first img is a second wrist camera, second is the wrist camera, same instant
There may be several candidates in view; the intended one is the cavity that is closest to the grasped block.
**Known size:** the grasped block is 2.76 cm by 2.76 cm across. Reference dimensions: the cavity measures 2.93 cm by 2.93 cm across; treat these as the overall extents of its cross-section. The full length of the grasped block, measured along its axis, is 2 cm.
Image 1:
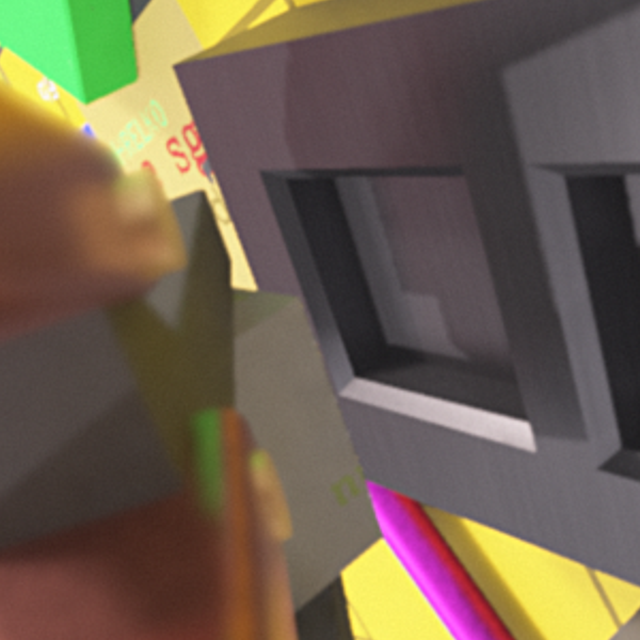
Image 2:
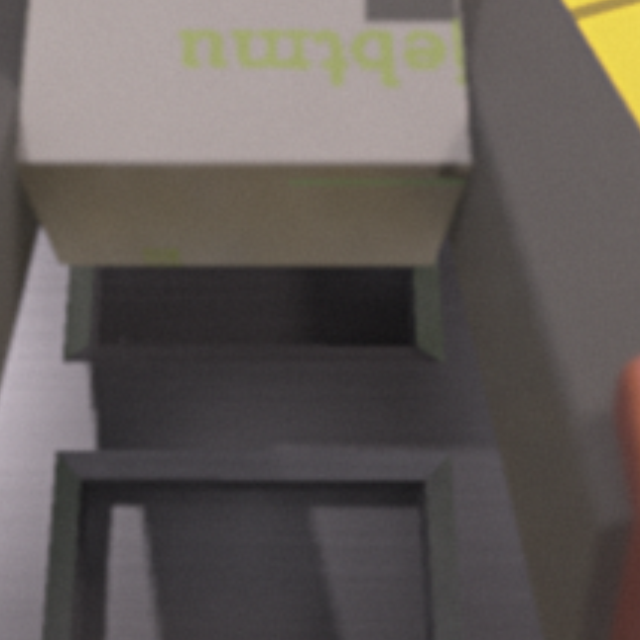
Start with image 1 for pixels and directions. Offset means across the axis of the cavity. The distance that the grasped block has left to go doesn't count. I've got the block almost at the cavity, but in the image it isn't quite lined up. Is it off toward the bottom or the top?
bottom
